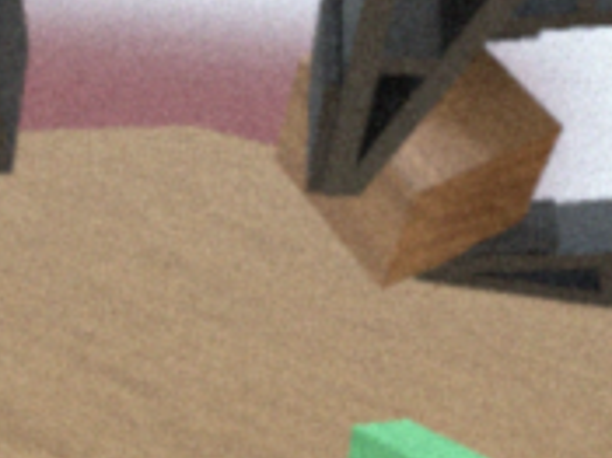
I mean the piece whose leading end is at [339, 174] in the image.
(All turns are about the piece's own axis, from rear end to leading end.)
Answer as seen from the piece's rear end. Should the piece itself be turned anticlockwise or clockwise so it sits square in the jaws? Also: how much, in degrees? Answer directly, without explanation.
clockwise, 31°
